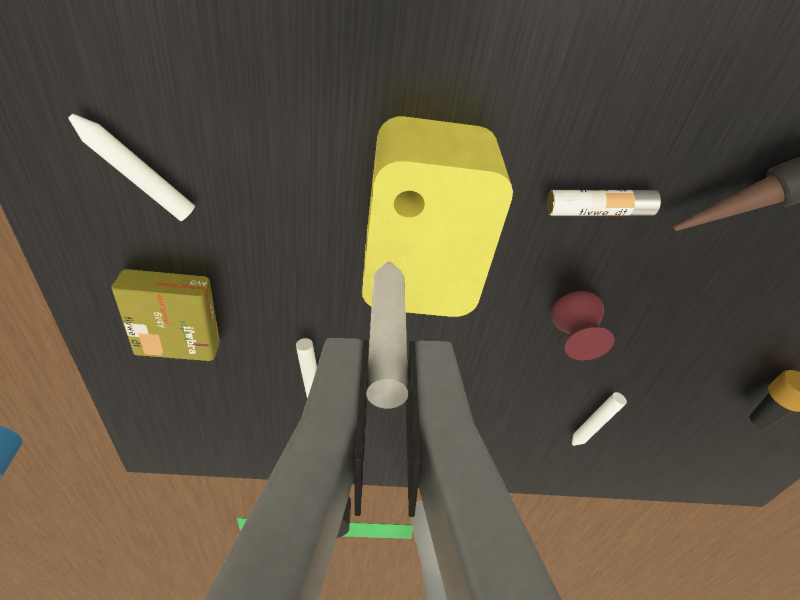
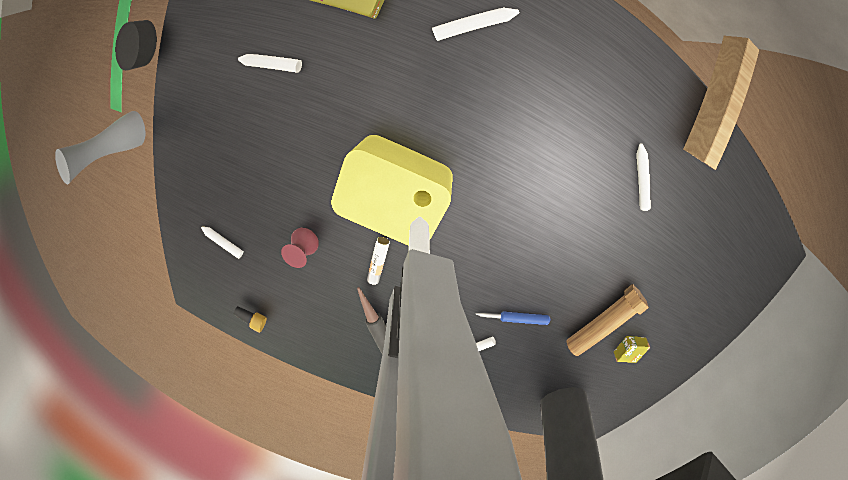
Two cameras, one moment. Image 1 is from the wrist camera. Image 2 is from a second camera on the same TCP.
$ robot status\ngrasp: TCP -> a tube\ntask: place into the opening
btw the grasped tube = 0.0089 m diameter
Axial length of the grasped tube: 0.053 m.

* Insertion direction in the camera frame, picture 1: [0.00, -0.67, 0.74]
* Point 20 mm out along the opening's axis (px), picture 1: (410, 237)
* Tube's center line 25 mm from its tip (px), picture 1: (388, 315)
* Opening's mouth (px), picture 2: (422, 198)
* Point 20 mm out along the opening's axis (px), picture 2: (418, 214)

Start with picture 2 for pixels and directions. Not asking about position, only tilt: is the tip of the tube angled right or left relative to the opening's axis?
Left

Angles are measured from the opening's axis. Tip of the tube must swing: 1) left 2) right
2
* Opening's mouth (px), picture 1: (409, 204)
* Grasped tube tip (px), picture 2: (419, 218)

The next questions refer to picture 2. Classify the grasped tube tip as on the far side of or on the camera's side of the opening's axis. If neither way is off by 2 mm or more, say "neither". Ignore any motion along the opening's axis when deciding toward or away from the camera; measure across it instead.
Camera's side
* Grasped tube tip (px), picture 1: (389, 264)
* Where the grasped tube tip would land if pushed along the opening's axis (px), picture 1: (390, 202)
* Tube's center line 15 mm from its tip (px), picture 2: (419, 235)
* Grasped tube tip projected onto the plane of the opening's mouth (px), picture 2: (427, 189)

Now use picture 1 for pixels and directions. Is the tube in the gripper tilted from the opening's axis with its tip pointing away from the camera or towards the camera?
Away
